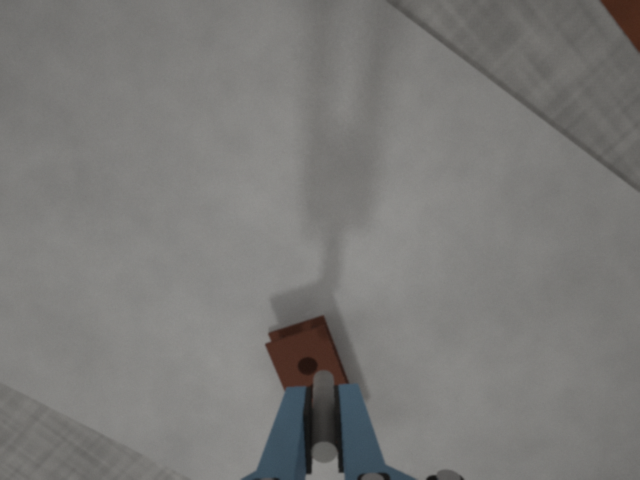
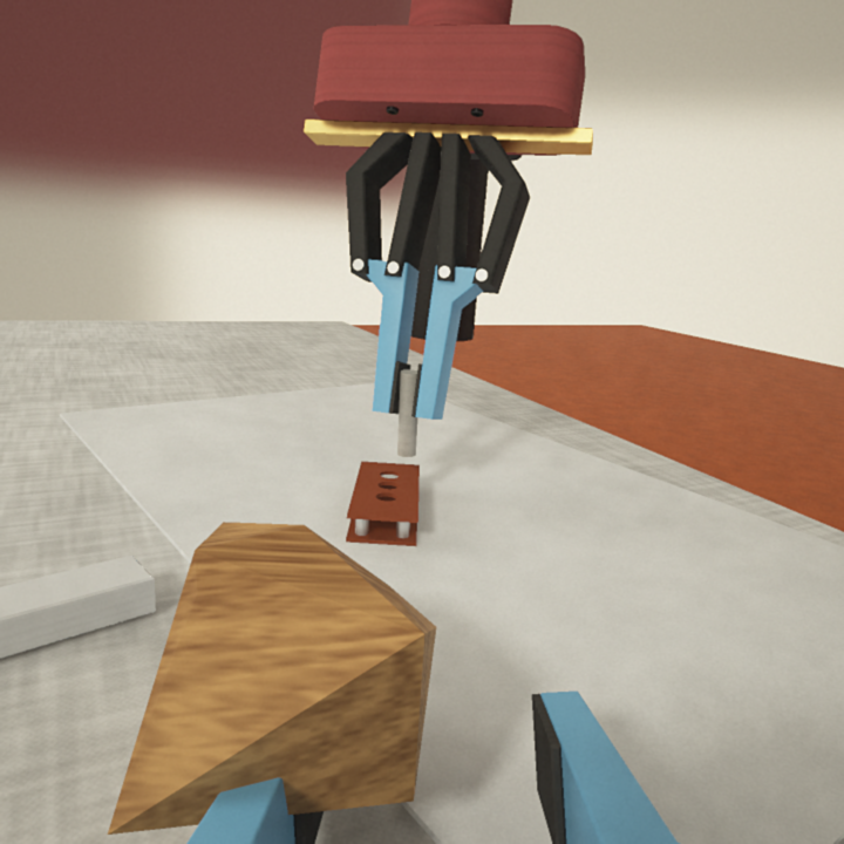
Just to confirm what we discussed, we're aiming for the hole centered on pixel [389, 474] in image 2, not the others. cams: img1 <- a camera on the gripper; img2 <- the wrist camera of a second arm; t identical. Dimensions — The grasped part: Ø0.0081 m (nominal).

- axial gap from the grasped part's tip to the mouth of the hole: 10.2 mm
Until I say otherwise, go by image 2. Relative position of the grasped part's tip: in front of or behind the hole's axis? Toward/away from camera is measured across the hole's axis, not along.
in front
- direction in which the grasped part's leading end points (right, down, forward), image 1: [0.01, -0.27, 0.96]
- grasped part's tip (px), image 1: (323, 378)
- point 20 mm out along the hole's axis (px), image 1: (306, 396)
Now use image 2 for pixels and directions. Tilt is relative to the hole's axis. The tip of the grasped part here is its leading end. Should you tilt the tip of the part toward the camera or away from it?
toward
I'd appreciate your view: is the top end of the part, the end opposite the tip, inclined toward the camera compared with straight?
Yes
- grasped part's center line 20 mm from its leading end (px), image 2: (408, 409)
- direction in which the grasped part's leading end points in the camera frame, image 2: [-0.05, 0.95, 0.29]
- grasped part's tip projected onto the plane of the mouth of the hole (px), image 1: (323, 364)
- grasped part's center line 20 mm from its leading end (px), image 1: (323, 414)
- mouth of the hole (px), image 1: (307, 366)
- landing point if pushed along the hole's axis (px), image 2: (405, 476)
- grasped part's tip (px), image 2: (406, 454)
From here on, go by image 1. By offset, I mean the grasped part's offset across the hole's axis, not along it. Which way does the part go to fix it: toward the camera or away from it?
Away from the camera, 1.0 mm.
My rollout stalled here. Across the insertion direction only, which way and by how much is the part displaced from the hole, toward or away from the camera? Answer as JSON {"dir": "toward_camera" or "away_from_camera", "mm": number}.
{"dir": "toward_camera", "mm": 1.0}
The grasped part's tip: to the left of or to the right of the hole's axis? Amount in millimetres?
6.7 mm right
